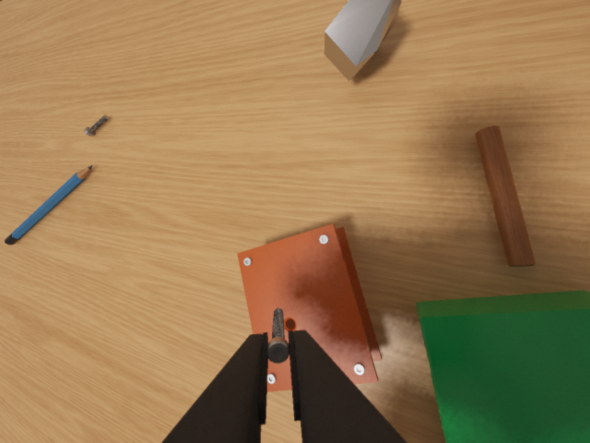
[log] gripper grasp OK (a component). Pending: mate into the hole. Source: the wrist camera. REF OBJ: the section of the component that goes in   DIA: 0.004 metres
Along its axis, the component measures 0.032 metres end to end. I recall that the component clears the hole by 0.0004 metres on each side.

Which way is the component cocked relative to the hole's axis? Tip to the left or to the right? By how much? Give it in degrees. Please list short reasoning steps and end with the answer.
Tip at (278, 312)
30 mm back along its center line: (278, 349)
If it were straight, that would be at (232, 337)
The difference has a component of 40.7 px to the right
At about 3.12 px/mm, that's 40.7 / 3.12 = 13.0 mm
Its back end leans asin(13.0 / 30) = 26° that way, so its tip points to the left
So: left, 26 degrees
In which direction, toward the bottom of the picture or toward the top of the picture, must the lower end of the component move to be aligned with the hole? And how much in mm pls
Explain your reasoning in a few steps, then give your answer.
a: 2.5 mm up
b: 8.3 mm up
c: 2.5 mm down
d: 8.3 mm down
Tip at (278, 312), hole at (289, 324)
Gap along the axis ≈ 13.6 mm
Pushed straight in, it lands at (291, 305)
Its miss has a component of 19.7 px toward the top of the picture
Scale that way ≈ 2.36 px/mm
Offset = 19.7 / 2.36 = 8.3 mm
So: d
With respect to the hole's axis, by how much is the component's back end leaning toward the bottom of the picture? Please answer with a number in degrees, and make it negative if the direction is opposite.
5
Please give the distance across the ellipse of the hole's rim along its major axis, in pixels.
11 px
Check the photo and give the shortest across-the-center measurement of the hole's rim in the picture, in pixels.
10 px
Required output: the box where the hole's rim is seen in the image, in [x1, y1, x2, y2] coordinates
[284, 319, 294, 330]
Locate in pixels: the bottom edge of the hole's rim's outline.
(289, 330)
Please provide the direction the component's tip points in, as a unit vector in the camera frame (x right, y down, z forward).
[-0.07, 0.03, 1.00]
